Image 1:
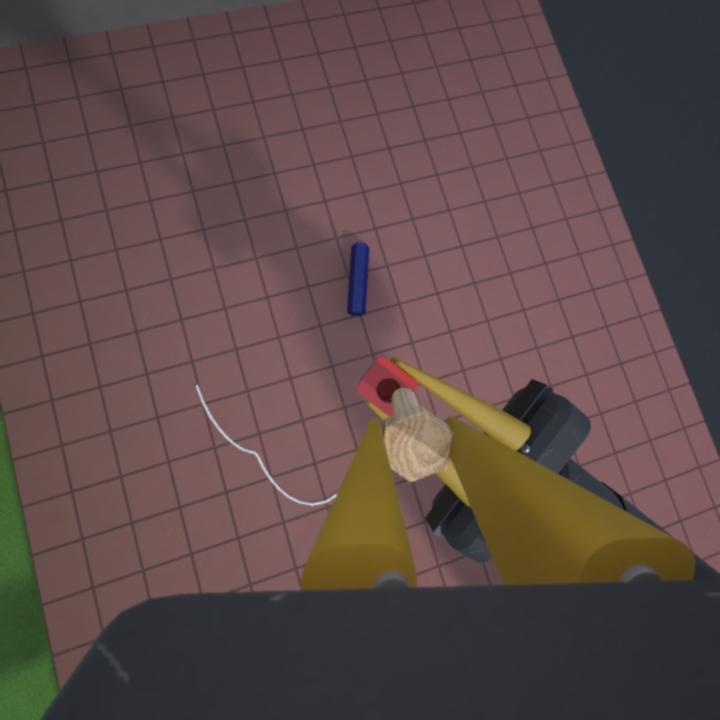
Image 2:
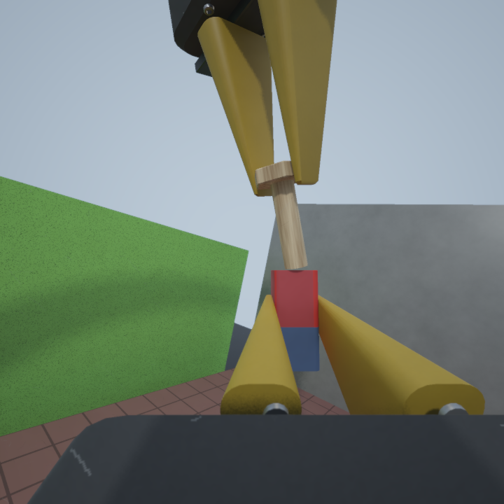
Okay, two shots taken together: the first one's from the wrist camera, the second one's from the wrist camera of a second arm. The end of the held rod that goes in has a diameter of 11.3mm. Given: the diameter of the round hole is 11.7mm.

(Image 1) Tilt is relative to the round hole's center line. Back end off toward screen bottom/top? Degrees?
Toward screen bottom, 13.5°

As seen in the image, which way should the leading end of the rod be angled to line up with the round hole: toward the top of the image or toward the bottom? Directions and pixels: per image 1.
bottom

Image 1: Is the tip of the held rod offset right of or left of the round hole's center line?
right

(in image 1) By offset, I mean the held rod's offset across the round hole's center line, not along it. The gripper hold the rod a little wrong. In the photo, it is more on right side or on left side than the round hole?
Right side

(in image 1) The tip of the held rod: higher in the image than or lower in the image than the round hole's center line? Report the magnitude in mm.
3.9 mm lower

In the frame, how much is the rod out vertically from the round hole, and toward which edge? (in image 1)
3.9 mm, toward the bottom edge
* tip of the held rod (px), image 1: (403, 398)
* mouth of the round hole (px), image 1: (388, 390)
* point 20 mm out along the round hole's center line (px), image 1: (390, 395)
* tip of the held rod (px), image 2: (296, 266)
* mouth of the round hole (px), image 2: (291, 270)
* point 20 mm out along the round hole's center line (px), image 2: (291, 232)
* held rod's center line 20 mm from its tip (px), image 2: (289, 226)
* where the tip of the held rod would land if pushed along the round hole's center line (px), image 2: (296, 270)
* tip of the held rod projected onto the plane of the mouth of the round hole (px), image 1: (403, 398)

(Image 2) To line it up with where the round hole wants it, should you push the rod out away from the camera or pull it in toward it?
Push out
